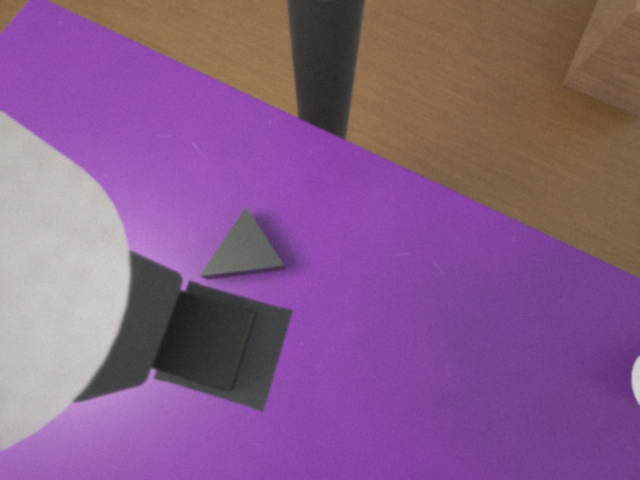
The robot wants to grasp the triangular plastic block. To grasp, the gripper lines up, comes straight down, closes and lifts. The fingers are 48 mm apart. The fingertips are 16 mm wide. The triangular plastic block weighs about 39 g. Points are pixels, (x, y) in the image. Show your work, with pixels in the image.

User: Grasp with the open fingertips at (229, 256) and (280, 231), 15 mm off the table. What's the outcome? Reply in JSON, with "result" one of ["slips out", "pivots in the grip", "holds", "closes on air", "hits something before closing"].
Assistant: Way in: a finger hits the triangular plastic block at (220, 247).
Answer: {"result": "hits something before closing"}
